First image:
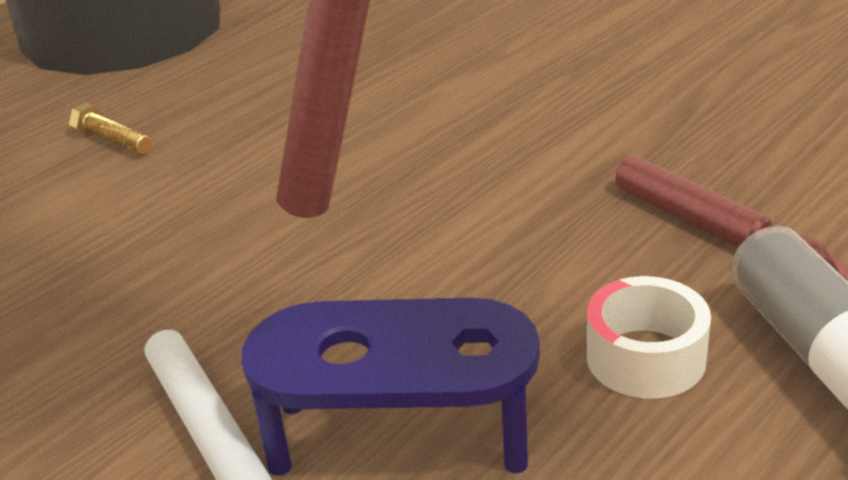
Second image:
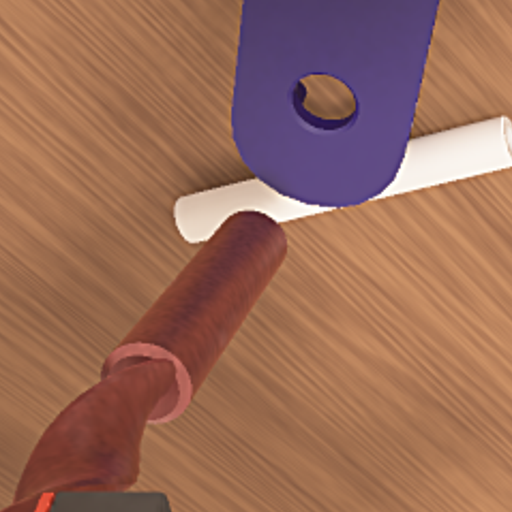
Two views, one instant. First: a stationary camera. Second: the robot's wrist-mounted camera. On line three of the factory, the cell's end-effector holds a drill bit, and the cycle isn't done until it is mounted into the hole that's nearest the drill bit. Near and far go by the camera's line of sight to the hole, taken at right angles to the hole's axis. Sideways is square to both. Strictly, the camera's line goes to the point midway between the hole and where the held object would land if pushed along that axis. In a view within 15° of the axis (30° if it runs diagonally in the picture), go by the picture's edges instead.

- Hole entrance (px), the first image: (343, 344)
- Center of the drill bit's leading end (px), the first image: (301, 206)
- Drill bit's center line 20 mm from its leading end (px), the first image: (318, 113)
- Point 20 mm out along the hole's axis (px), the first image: (331, 265)
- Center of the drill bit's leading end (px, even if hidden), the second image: (254, 240)
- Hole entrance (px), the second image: (322, 104)
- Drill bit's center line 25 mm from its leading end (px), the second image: (202, 309)
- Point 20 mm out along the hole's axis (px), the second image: (294, 172)
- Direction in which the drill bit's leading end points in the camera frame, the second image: [0.05, -0.39, 0.92]
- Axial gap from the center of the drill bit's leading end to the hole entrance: 33 mm
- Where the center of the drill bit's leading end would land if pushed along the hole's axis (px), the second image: (305, 123)
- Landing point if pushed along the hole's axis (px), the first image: (323, 337)

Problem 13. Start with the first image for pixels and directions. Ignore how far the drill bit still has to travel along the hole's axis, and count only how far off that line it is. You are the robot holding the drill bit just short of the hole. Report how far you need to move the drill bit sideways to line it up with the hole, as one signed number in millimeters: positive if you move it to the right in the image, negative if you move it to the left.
+4 mm

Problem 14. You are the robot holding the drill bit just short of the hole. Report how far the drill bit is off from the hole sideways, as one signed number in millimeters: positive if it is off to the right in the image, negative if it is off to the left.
-4 mm

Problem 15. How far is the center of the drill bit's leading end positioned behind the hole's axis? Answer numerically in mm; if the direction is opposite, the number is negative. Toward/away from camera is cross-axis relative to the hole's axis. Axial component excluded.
3

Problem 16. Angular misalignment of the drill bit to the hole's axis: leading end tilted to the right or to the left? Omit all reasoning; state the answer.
Left

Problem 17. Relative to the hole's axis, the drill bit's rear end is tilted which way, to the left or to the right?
Right

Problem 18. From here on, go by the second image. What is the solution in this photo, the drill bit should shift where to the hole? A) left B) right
B

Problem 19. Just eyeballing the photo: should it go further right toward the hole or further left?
It should go further right.
